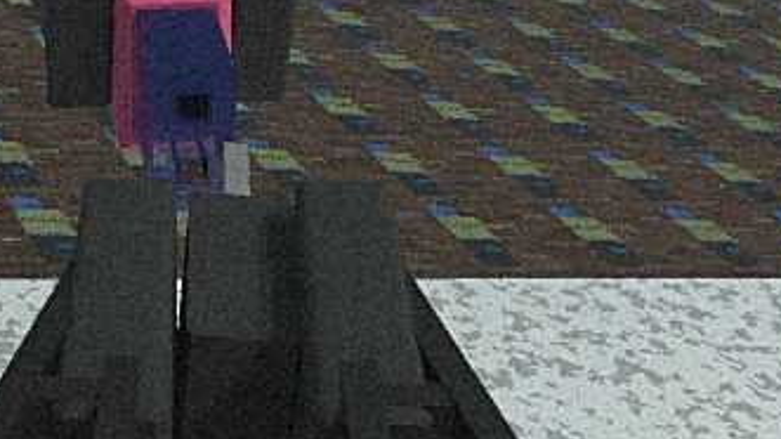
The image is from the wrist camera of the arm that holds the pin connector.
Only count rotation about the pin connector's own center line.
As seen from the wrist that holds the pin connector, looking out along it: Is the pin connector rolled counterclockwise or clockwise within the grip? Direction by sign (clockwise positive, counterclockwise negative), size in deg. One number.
4
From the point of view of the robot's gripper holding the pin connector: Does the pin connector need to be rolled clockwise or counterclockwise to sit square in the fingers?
counterclockwise
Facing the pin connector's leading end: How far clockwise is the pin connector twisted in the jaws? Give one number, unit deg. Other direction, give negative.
-4
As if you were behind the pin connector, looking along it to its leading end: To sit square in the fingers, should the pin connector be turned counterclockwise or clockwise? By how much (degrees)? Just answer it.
4° counterclockwise
